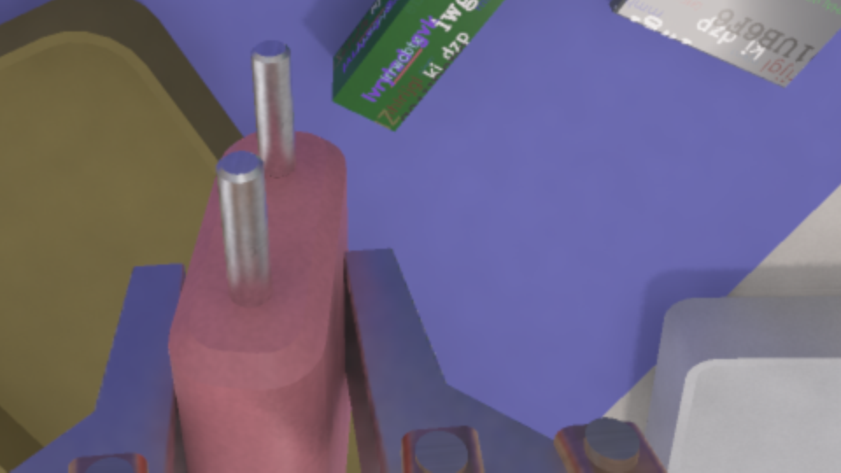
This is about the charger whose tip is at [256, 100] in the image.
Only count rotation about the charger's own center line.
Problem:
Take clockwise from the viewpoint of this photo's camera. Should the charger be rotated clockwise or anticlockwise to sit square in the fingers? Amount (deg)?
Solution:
anticlockwise, 11.2°
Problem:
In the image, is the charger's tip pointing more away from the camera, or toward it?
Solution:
toward
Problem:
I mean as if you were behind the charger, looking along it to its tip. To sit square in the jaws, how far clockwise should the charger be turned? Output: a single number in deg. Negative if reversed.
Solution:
11.2
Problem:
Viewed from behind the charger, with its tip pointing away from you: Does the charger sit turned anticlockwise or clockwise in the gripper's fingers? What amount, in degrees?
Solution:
anticlockwise, 11.2°
